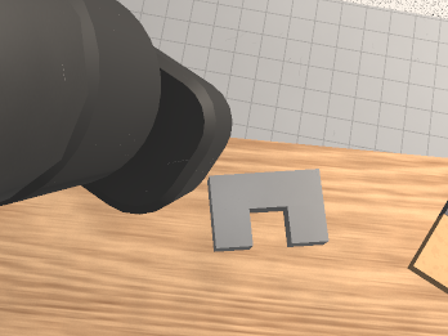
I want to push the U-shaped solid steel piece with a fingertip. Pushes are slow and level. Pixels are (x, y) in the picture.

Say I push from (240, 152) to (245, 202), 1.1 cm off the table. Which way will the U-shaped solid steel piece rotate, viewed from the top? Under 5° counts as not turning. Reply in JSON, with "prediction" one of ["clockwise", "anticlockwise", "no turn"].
{"prediction": "anticlockwise"}
